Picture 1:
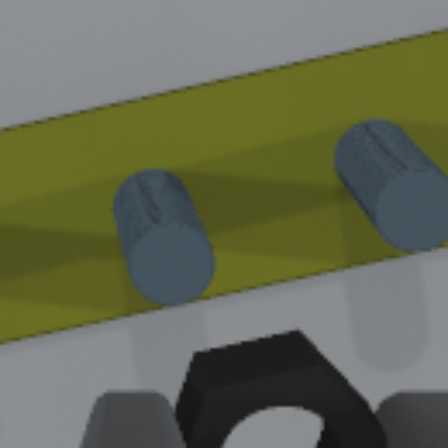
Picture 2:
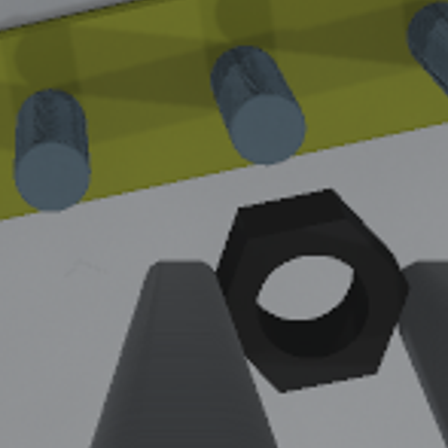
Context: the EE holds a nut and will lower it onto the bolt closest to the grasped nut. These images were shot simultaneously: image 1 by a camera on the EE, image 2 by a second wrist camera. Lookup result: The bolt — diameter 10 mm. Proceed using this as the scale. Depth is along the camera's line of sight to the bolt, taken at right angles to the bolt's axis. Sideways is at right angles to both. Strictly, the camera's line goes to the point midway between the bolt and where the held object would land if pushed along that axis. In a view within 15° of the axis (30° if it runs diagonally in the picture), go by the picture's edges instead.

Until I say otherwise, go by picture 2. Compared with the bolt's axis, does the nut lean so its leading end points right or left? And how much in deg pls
Right, 1°
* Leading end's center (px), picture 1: (263, 423)
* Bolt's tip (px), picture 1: (172, 266)
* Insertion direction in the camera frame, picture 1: [0.00, -0.25, 0.97]
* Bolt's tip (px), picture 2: (268, 129)
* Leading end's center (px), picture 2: (299, 271)
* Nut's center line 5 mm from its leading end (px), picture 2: (307, 292)
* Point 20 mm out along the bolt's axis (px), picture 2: (293, 184)
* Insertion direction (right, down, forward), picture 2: [0.00, -0.25, 0.97]
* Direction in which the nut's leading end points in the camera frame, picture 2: [0.02, -0.25, 0.97]
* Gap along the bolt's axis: 44 mm
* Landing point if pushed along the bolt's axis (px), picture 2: (243, 132)
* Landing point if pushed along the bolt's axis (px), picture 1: (200, 262)
